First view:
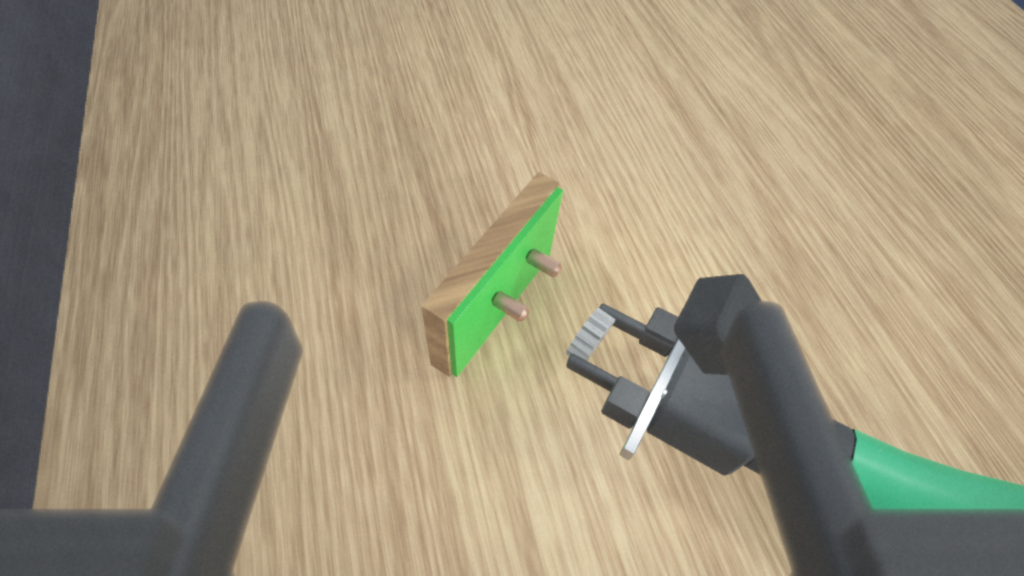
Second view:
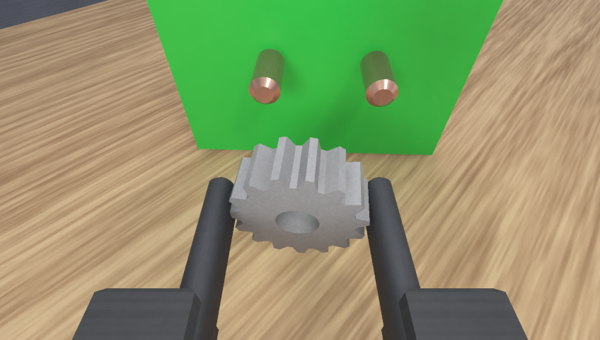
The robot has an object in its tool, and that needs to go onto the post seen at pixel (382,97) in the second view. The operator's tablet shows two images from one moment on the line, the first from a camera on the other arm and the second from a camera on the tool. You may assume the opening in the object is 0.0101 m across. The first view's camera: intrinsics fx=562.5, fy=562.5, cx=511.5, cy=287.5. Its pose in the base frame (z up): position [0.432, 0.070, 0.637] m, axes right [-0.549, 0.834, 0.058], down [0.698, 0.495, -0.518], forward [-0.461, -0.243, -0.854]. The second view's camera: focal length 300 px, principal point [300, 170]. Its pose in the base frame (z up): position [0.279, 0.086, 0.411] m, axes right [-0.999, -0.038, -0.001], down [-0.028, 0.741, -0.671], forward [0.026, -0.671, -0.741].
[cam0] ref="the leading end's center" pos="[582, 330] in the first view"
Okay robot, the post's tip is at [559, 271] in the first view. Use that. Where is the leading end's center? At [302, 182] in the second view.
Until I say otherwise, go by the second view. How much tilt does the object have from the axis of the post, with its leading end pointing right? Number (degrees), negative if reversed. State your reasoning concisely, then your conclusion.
Leading end at [302, 182]
10 mm back along its center line: [298, 216]
If it were straight, that would be at [300, 215]
The difference has a component of 3.1 px left
At about 4.26 px/mm, that's 3.1 / 4.26 = 0.7 mm
Its back end leans asin(0.7 / 10) = 4° that way, so its leading end points right
So: 4
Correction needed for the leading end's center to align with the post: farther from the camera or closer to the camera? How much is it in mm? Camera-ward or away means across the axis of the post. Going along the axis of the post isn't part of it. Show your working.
The second view: leading end at [302, 182], post at [382, 97]
The first view: leading end at [582, 330], post at [559, 271]
Let g be the gap along the axis, d the offset away from the second view's camera, and s the offset to the right in the second view
s ≈ -24.1 mm
In the second view it looks 14.4 mm out along the axis: 0.59 g + 0.79 d + 0.17 s = 14.4
In the first view it looks 28.0 mm out along the axis: 0.98 g + 0.17 d + 0.07 s = 28.0
Solving: g = 30.1 mm, d = 0.9 mm
So: Closer, 0.9 mm
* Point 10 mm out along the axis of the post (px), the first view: [573, 280]
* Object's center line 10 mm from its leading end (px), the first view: [596, 341]
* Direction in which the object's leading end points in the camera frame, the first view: [-0.79, -0.56, 0.23]
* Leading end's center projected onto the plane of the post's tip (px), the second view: [305, 110]
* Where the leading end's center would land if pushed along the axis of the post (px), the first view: [537, 304]
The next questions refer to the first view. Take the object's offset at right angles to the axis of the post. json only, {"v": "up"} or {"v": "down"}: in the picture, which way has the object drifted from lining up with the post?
{"v": "down"}
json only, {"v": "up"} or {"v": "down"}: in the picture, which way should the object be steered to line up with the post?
{"v": "up"}
